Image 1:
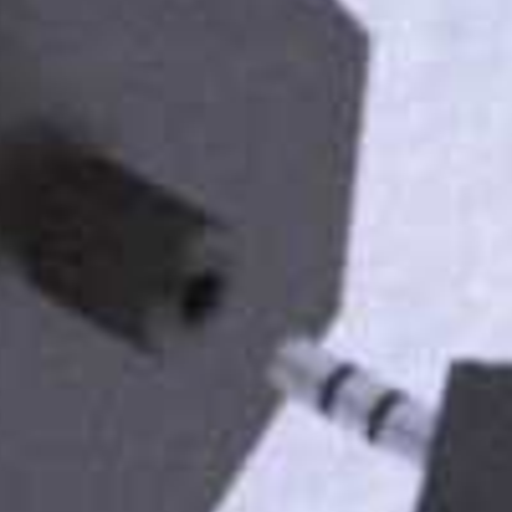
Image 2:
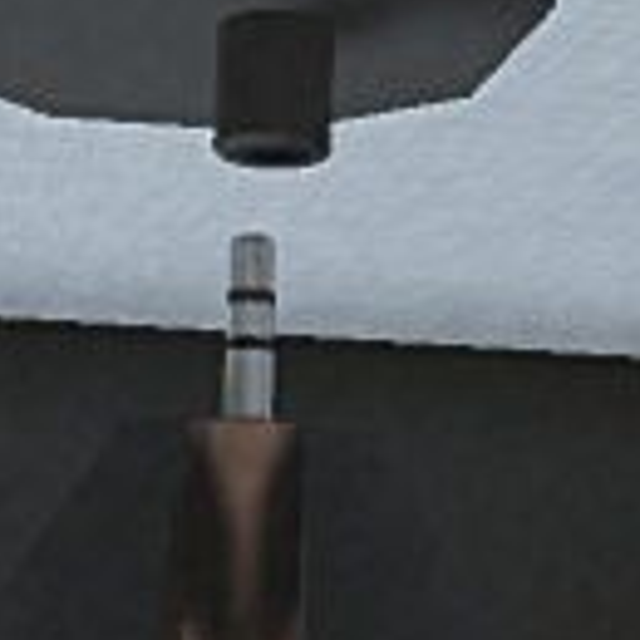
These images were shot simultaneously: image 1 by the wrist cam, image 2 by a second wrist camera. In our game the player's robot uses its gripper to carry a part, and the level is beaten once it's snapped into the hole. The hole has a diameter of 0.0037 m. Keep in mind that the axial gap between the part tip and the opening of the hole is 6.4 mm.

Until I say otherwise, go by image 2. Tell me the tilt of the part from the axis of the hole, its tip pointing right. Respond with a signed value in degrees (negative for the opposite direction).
-0.1

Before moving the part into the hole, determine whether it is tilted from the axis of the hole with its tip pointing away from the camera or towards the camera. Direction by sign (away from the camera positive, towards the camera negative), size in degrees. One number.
-0.1

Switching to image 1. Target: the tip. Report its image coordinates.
[283, 358]

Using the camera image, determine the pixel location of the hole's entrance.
[200, 296]

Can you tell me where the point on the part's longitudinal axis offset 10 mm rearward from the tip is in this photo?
[416, 433]

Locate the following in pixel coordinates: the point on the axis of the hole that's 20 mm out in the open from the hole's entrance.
[465, 445]

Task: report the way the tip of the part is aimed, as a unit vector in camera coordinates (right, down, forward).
[-0.81, -0.45, 0.39]

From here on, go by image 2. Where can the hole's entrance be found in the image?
[272, 155]

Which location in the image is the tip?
[253, 237]

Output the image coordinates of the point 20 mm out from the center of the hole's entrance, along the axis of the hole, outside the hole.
[264, 420]

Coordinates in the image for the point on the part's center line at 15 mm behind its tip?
[246, 439]

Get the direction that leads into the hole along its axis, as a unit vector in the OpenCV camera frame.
[0.03, -0.97, 0.25]

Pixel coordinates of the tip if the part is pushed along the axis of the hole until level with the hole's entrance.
[255, 155]

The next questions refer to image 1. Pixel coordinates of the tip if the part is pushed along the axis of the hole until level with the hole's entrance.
[201, 312]

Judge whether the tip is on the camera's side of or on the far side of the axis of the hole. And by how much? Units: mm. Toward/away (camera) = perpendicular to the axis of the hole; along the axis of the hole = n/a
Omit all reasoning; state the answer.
1.0 mm to the far side
